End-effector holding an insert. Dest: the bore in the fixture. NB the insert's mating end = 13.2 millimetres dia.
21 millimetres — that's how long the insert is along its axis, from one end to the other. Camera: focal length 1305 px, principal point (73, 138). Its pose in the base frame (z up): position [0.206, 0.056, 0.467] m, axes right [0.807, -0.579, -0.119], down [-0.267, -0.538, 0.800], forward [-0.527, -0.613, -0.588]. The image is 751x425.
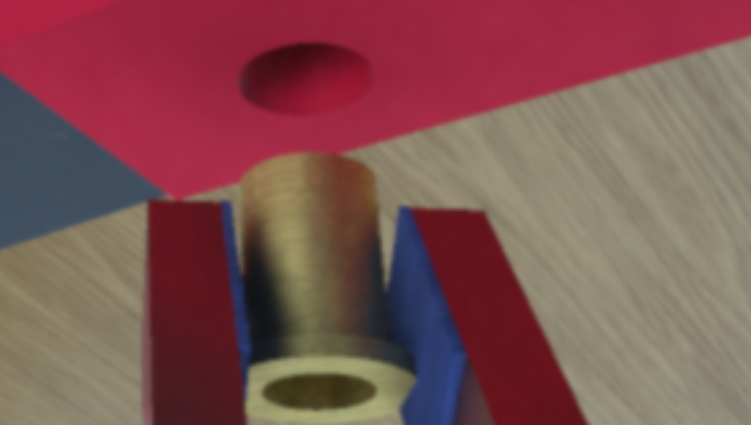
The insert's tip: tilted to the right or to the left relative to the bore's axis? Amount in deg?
0°
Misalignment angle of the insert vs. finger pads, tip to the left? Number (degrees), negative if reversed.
0
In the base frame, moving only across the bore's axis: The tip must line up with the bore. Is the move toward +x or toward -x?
+x
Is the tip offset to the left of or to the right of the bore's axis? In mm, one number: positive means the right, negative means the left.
-0.4
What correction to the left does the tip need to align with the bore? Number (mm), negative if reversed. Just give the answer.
-0.4
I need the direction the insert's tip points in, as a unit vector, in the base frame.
[0.00, 0.13, -0.99]
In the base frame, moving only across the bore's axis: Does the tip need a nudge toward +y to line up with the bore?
Yes
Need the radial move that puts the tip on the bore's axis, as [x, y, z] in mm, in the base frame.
[1.6, 2.3, 0.3]
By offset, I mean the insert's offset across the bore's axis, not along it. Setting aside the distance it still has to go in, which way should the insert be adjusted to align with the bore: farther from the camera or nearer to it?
Nearer
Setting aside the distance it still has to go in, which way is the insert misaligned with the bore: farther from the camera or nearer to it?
Farther
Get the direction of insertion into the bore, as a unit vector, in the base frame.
[0.00, 0.13, -0.99]
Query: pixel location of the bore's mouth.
(305, 80)
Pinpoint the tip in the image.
(307, 185)
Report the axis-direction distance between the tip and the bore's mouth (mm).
10.4 mm
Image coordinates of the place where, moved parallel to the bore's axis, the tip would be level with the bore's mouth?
(302, 95)
